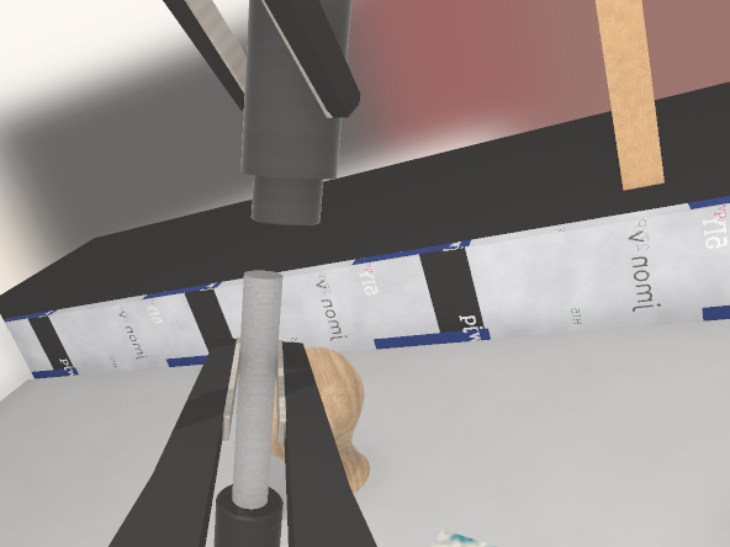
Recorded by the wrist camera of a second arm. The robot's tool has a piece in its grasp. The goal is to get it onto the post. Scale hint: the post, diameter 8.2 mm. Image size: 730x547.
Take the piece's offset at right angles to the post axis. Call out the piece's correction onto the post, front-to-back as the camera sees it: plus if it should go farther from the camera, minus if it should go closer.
+2 mm

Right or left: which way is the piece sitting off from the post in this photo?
right

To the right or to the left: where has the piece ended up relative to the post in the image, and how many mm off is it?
To the right, 4 mm

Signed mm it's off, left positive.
-4 mm
